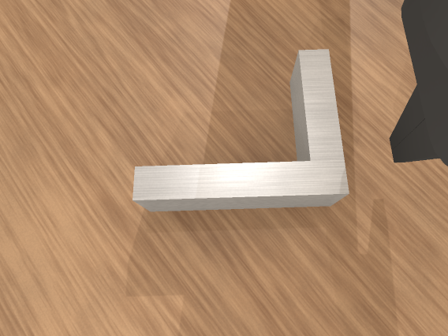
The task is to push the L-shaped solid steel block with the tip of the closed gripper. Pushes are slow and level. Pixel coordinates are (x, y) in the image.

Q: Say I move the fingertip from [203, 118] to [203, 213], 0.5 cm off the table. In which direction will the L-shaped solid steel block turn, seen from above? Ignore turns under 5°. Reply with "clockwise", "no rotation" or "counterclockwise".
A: counterclockwise
